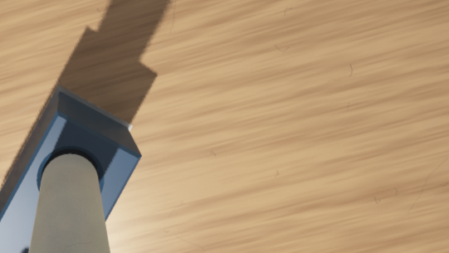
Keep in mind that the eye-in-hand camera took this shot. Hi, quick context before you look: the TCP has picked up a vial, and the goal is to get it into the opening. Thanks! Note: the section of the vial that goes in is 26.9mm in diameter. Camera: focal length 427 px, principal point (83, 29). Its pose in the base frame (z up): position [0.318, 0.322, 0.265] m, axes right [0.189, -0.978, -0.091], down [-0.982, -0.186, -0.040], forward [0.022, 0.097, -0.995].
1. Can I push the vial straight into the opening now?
Yes. It's lined up and straight, so slide it straight in.
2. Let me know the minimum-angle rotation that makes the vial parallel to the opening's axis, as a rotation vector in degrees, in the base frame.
[0, 0, 0]
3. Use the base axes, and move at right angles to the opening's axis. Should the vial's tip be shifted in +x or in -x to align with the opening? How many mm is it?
+x, 0.5 mm
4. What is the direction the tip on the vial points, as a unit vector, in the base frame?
[0.05, 0.13, -0.99]
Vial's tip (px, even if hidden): (69, 181)
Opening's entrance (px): (70, 179)
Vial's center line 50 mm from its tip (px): (69, 234)
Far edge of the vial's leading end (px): (69, 206)
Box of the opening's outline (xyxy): [41, 150, 99, 208]
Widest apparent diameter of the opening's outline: 59 px
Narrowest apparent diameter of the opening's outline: 58 px
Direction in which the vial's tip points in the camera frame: [-0.03, -0.03, 1.00]
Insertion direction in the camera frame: [-0.03, -0.03, 1.00]
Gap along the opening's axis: 1.1 mm
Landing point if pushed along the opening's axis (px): (69, 180)
